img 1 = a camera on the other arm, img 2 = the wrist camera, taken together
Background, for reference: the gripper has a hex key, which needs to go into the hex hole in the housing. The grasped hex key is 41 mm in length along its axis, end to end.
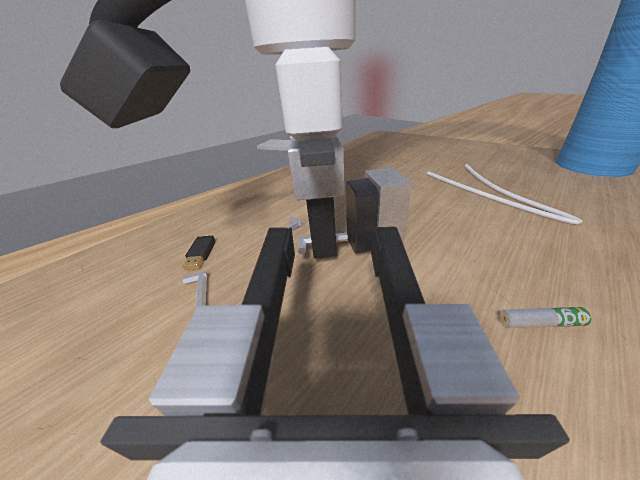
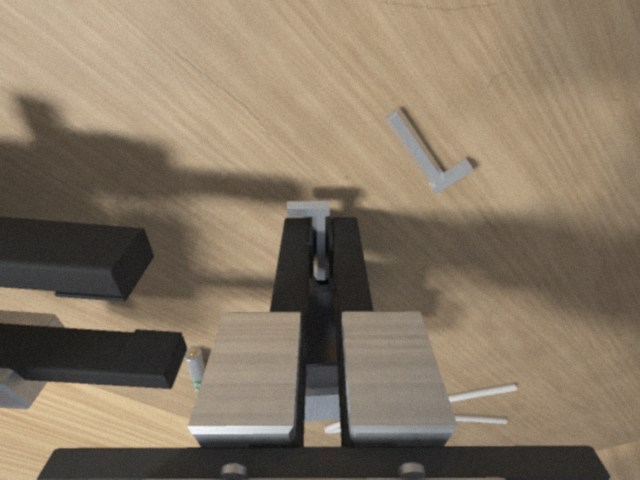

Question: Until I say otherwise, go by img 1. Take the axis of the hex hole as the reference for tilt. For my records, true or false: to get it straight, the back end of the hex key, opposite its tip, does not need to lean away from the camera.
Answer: True

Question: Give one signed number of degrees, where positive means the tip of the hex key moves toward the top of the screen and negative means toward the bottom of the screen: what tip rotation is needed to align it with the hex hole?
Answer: 4

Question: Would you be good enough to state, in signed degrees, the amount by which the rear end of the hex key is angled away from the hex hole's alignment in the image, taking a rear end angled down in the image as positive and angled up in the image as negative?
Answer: -4°
